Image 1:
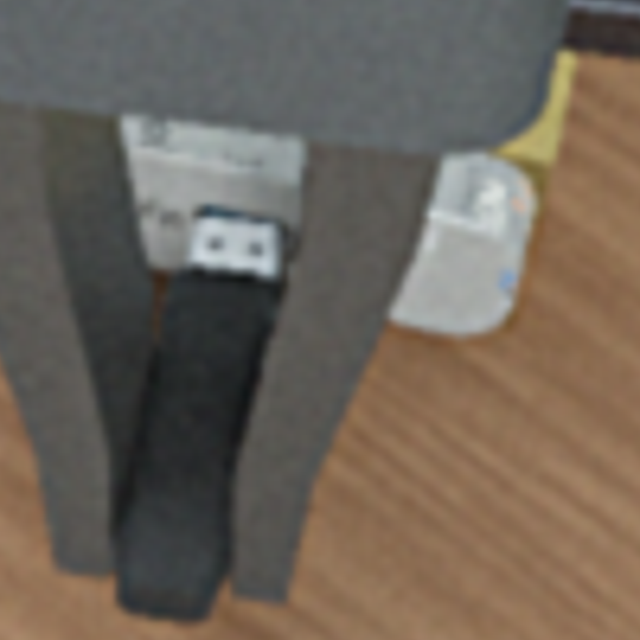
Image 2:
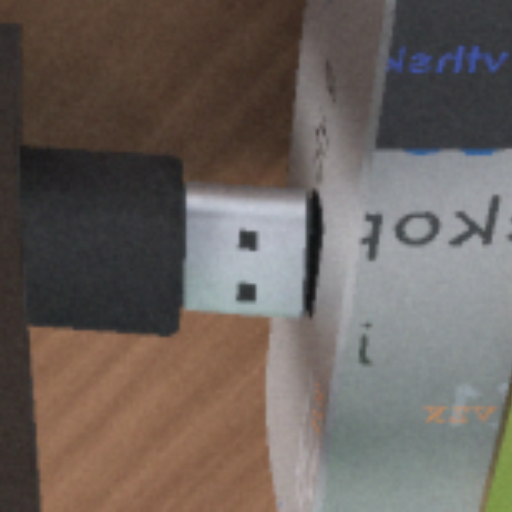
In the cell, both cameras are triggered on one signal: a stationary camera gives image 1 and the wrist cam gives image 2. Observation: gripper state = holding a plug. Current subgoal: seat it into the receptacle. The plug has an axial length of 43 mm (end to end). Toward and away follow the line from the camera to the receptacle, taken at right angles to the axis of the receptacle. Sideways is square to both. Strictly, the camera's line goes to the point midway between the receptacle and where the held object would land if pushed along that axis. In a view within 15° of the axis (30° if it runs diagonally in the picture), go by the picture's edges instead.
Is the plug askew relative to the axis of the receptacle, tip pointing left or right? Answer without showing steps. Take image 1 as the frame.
Left

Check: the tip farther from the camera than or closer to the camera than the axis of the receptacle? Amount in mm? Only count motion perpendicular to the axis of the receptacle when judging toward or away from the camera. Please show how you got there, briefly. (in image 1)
Image 1: tip at (240, 228), receptacle at (241, 225)
Image 2: tip at (306, 254), receptacle at (312, 254)
Let g be the gap along the axis, d the offset away from image 1's camera, and s the offset to the right in image 1
s ≈ 0.0 mm
In image 1 it looks 0.2 mm out along the axis: 0.7 g + 0.72 d = 0.2
In image 2 it looks 0.3 mm out along the axis: 0.98 g + 0.12 d + 0.14 s = 0.3
Solving: g = 0.3 mm, d = 0.0 mm
Answer: 0.0 mm

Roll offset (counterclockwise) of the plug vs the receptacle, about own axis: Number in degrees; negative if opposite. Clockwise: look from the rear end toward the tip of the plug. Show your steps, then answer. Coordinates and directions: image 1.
Across its tip, its midline runs from (195, 222) to (286, 233)
Matched to the receptacle, that would run from (196, 218) to (285, 237)
So it's rolled about 7° counterclockwise
Answer: 7

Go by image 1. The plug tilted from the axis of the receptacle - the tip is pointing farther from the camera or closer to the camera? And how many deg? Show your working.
Tip at (240, 228)
30 mm back along its center line: (186, 488)
If it were straight, that would be at (181, 458)
The difference has a component of 29.3 px farther from the camera
At about 7.85 px/mm, that's 29.3 / 7.85 = 3.7 mm
Its rear end leans asin(3.7 / 30) = 7° that way, so its tip points closer to the camera
Answer: 7° closer
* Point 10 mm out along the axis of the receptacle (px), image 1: (222, 300)
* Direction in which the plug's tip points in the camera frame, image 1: [0.26, -0.77, 0.59]
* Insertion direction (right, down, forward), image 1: [0.29, -0.68, 0.68]
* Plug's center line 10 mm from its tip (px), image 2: (128, 242)
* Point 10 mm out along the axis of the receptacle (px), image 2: (134, 256)
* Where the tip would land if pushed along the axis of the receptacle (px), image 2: (312, 254)
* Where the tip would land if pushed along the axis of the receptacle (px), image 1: (241, 225)
